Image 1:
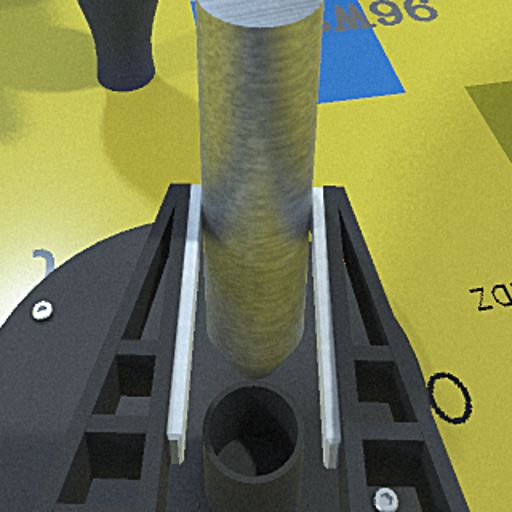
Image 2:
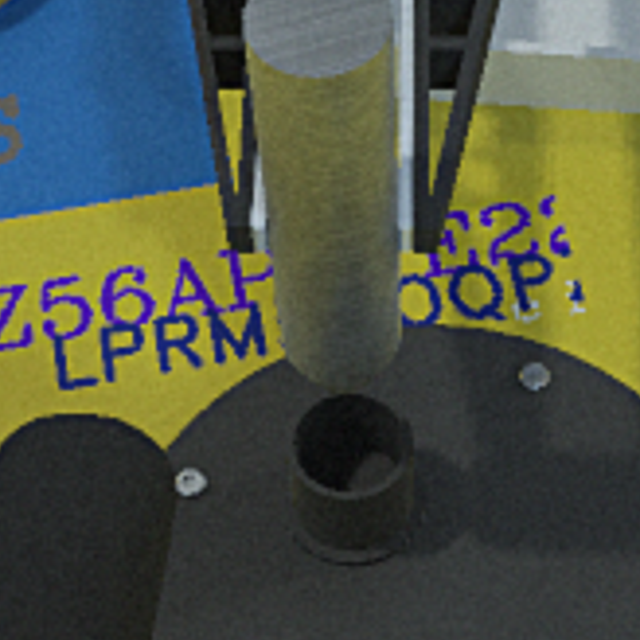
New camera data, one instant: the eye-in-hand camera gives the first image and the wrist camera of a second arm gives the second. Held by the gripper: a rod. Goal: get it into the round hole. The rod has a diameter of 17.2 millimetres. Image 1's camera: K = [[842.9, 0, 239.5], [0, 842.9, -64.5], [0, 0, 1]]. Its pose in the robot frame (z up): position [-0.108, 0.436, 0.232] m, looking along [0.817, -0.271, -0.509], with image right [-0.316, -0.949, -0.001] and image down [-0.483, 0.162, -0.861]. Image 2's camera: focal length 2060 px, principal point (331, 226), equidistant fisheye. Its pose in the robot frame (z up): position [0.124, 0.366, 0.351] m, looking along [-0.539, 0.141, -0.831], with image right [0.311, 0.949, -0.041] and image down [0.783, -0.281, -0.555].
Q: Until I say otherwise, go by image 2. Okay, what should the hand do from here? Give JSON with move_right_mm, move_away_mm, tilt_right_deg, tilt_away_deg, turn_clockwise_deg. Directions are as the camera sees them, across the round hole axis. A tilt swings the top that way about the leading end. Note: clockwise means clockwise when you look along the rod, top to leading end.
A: {"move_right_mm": 0.0, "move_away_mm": 0.0, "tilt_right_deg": 0, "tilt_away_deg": 0, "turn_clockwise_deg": 0}
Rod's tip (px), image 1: (254, 355)
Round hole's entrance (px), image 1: (253, 429)
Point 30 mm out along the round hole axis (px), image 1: (254, 333)
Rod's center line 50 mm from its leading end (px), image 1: (257, 153)
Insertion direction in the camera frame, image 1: [0.00, 0.86, 0.51]
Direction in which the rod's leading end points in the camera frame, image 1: [0.00, 0.86, 0.51]
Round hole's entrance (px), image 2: (349, 442)
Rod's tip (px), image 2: (343, 367)
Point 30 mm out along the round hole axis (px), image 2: (342, 344)
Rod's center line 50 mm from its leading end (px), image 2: (329, 169)
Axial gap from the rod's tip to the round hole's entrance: 23 mm
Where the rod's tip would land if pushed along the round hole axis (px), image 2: (349, 442)
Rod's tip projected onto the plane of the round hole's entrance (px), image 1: (253, 428)
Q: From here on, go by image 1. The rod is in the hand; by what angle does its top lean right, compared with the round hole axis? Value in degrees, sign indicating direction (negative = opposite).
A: 0
